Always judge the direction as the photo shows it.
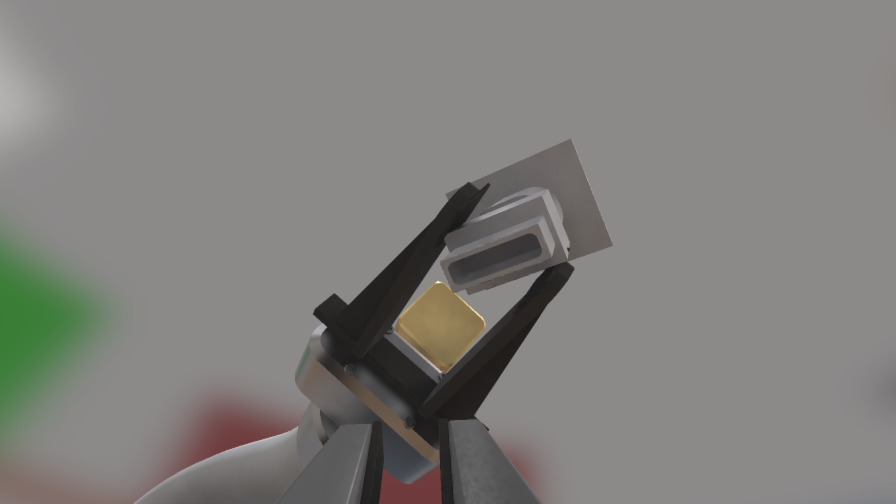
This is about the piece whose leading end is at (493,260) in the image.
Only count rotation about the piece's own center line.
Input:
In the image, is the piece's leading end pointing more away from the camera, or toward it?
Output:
Toward

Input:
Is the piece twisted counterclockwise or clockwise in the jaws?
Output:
Clockwise
